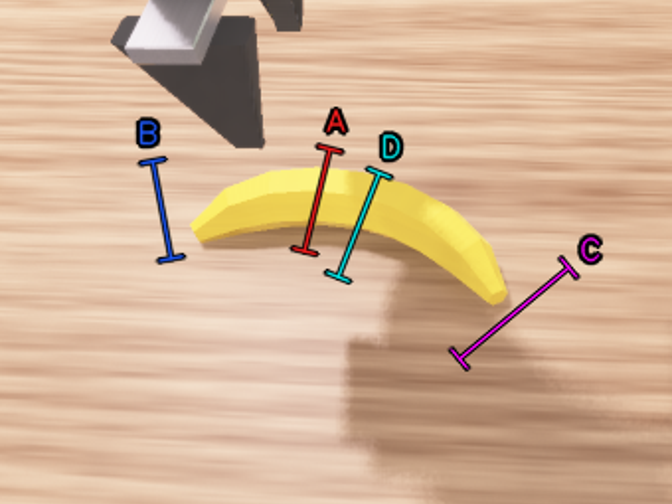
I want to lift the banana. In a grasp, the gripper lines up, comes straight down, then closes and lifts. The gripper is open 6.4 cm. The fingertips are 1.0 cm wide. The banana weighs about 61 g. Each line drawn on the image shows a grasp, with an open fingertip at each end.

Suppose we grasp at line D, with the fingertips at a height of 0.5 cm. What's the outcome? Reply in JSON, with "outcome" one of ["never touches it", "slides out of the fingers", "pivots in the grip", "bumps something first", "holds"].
{"outcome": "holds"}
